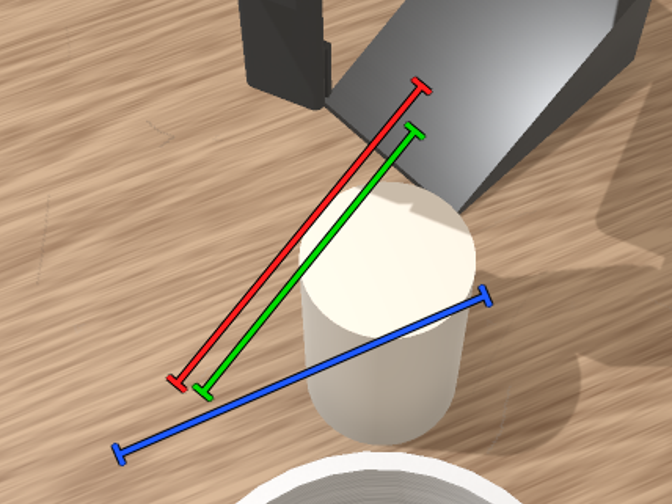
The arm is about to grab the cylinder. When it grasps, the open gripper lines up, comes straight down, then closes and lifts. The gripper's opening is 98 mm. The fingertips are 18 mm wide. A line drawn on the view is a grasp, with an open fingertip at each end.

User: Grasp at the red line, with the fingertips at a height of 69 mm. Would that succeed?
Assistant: No
